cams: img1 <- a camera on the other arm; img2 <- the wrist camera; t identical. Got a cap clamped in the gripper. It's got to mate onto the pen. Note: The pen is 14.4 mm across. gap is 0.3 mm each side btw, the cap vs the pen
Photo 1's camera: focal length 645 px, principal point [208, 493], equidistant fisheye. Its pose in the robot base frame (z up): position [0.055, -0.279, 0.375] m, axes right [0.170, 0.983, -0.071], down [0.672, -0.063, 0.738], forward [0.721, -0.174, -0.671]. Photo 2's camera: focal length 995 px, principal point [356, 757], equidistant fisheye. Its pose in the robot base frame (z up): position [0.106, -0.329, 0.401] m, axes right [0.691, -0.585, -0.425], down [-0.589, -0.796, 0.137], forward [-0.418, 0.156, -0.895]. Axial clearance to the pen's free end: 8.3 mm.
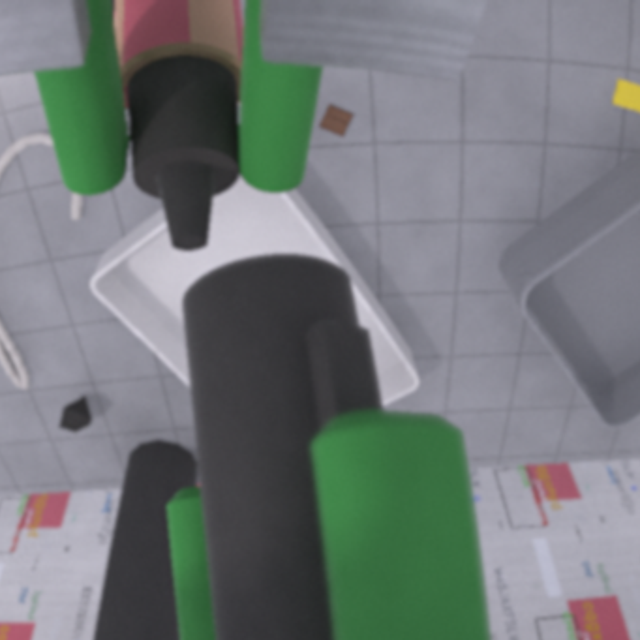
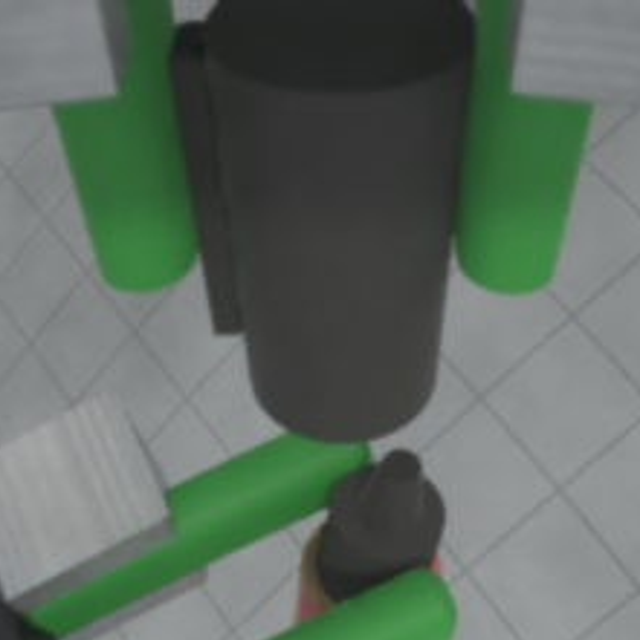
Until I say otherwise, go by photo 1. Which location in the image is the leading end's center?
[266, 294]

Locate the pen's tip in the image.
[189, 243]

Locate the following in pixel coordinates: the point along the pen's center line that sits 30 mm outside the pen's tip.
[203, 503]

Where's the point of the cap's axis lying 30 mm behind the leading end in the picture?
[304, 578]

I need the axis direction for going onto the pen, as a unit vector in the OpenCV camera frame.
[-0.05, -1.00, 0.06]

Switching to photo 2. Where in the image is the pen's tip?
[401, 465]

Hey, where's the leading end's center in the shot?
[343, 370]

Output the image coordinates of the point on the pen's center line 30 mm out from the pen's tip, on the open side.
[460, 266]

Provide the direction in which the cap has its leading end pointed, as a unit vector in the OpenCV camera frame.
[0.00, 0.27, 0.96]

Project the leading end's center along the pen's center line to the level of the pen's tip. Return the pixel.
[335, 418]

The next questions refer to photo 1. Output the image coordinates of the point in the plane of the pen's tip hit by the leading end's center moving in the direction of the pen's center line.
[260, 226]

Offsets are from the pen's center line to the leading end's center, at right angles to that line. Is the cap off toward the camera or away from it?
toward

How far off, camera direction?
3.4 mm too close to the camera.

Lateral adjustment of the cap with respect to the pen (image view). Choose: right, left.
Left

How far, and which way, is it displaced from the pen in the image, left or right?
8.1 mm right

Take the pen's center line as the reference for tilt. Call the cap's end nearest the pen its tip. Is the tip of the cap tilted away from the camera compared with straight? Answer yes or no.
yes

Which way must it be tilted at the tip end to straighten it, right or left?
right

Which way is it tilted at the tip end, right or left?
left

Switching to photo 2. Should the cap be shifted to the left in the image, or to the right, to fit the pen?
It should be shifted to the right.

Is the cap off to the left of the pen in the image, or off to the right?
It's off to the left.
